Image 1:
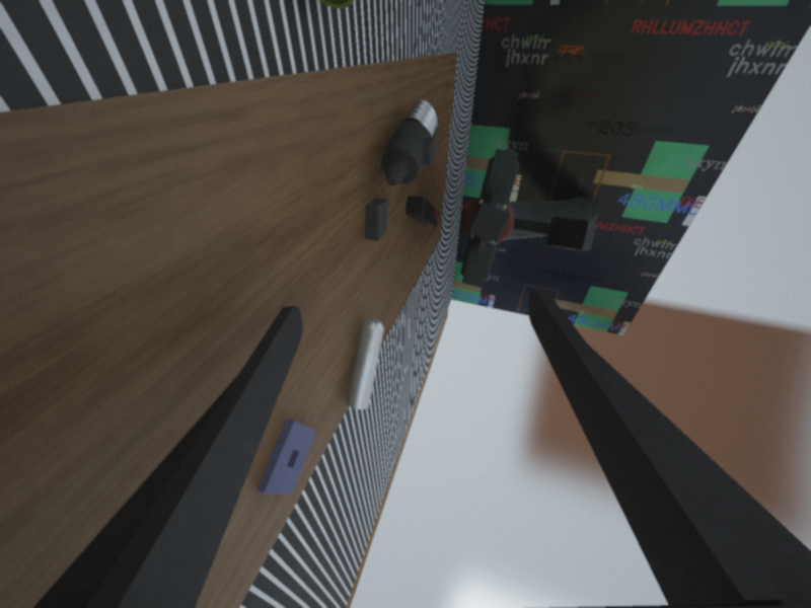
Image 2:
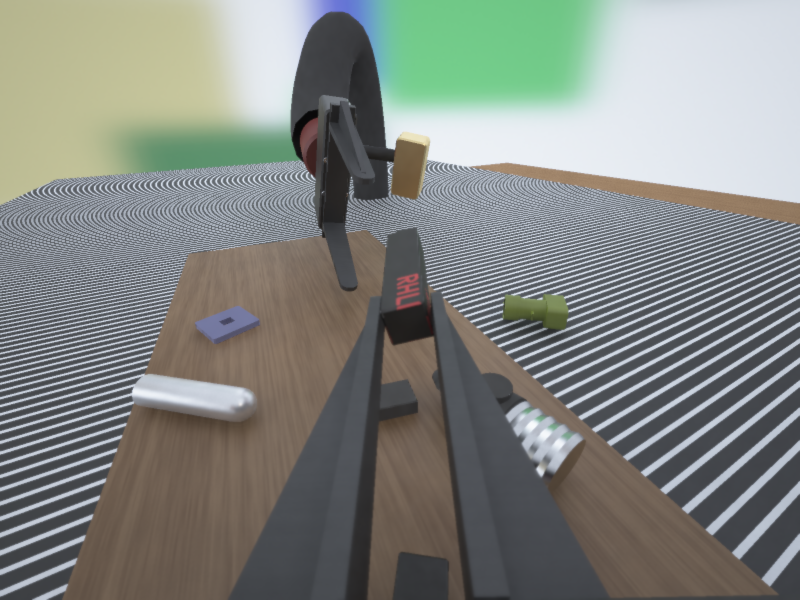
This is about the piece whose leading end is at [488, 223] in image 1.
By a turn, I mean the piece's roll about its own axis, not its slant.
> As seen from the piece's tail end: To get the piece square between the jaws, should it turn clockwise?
yes

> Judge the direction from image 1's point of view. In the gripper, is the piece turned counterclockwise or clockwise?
clockwise

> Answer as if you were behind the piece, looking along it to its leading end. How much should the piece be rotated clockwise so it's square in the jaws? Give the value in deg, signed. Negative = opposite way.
12
